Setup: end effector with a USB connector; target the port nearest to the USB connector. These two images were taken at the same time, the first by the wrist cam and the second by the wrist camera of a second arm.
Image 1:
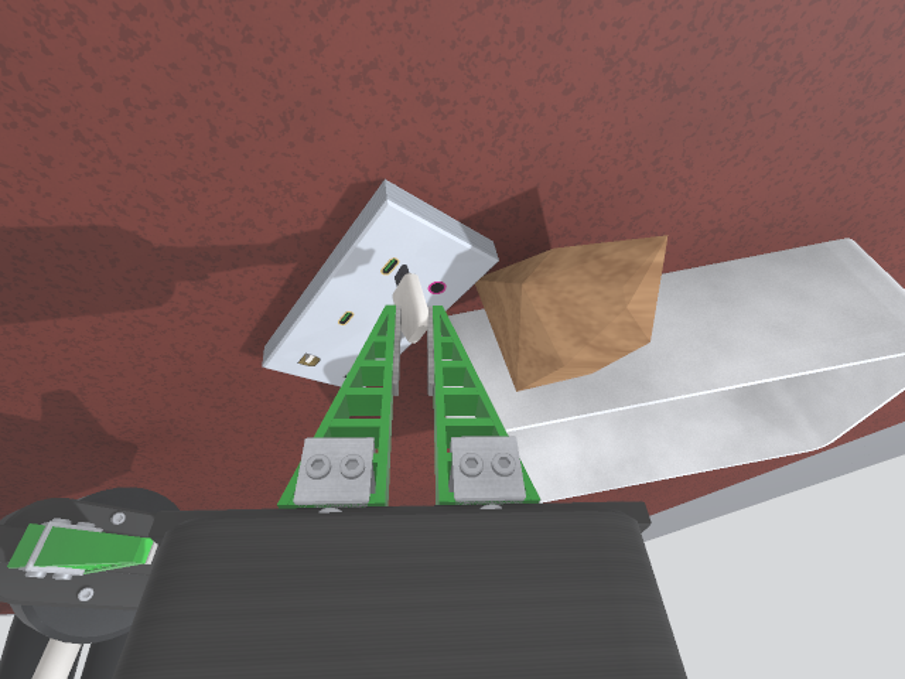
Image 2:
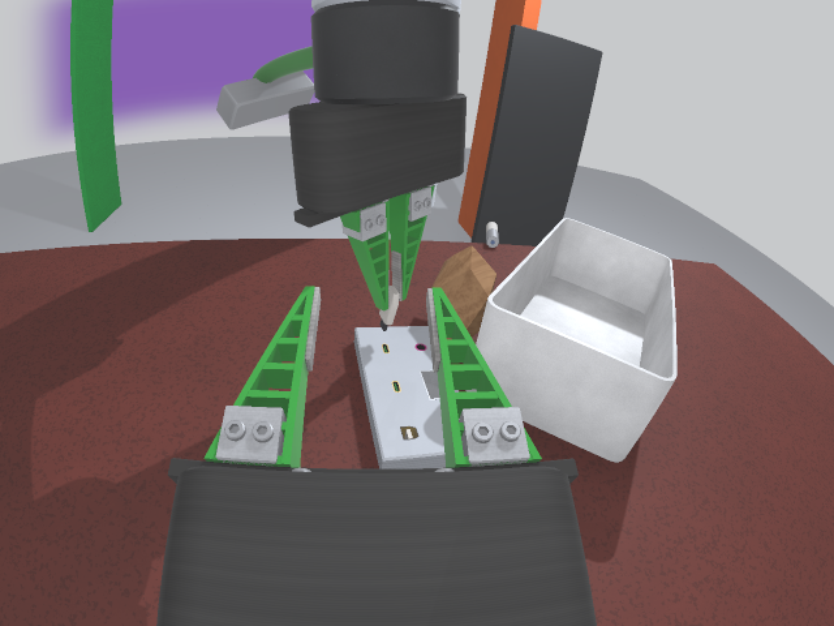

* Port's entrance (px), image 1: (389, 266)
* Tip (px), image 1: (400, 271)
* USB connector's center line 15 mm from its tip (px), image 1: (409, 303)
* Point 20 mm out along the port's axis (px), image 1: (393, 303)
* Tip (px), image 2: (382, 327)
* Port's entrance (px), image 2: (385, 348)
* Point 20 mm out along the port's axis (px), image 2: (388, 323)
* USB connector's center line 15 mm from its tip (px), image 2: (388, 308)
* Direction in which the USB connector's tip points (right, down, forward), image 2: [-0.27, 0.82, 0.51]
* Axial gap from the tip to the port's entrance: 10.8 mm
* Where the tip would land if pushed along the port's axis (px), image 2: (381, 341)
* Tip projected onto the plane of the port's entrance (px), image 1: (398, 251)

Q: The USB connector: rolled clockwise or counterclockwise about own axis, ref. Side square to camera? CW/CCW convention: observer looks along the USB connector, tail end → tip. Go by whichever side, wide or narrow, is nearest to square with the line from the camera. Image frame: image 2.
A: Counterclockwise

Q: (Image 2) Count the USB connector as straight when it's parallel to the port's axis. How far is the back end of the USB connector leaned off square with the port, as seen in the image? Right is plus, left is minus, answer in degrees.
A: 9°

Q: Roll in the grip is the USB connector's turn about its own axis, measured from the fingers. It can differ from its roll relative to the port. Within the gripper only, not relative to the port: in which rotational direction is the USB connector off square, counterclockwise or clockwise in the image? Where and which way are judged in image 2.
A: Clockwise

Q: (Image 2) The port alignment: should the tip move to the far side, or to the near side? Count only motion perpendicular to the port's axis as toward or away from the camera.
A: Near side
